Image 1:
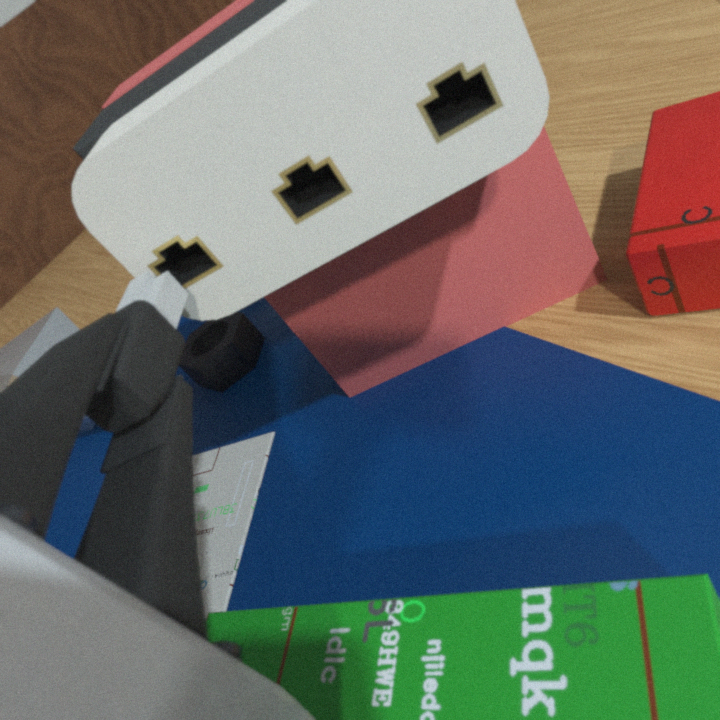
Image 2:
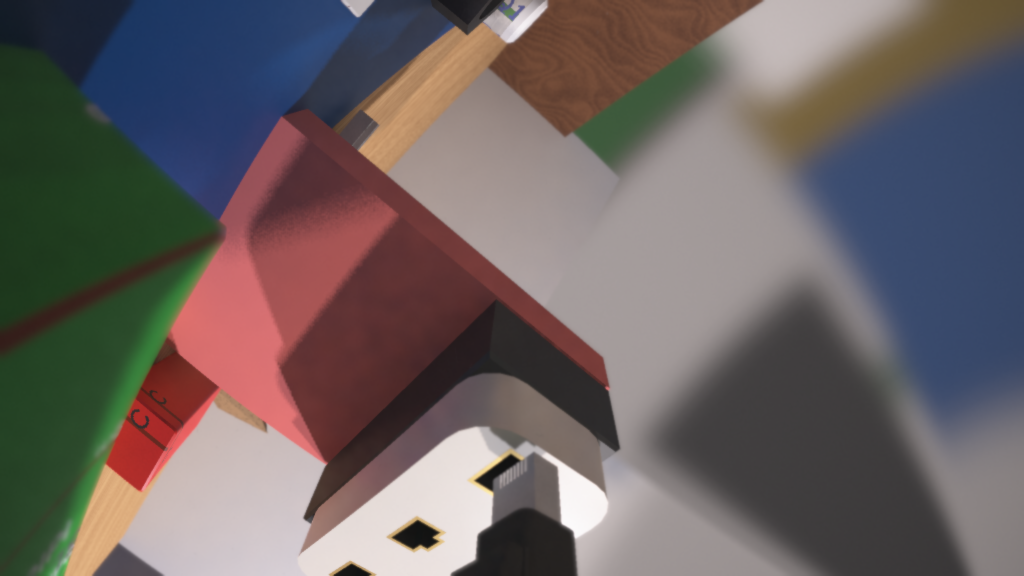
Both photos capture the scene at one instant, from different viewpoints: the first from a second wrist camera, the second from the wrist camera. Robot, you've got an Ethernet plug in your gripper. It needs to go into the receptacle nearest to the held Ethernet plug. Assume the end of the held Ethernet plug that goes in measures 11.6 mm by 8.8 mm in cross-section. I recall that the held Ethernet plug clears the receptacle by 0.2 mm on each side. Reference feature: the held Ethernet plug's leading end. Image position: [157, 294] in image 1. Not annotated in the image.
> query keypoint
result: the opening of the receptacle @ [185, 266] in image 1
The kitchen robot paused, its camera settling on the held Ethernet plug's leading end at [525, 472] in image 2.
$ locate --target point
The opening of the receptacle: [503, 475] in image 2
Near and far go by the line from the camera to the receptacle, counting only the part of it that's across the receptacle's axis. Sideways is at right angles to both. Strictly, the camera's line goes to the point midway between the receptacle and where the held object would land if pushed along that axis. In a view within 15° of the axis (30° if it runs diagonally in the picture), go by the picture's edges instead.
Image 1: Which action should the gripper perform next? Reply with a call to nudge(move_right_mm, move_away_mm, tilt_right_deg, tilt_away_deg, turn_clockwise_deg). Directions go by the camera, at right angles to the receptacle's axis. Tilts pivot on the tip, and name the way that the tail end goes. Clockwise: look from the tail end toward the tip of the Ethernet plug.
nudge(3.6, -6.3, 1, 2, 0)
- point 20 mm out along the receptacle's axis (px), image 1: [167, 321]
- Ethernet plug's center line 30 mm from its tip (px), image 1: [120, 383]
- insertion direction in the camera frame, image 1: [-0.04, -0.64, 0.77]
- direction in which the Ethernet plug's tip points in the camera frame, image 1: [-0.04, -0.61, 0.79]
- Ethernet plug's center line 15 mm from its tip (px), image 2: [525, 533]
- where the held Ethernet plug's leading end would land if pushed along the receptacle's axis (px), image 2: [525, 457]
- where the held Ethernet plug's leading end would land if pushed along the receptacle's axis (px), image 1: [161, 282]
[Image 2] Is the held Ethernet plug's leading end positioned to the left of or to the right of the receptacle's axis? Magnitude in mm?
right, 4.4 mm
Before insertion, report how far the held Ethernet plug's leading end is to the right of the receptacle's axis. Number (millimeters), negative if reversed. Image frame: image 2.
4.4
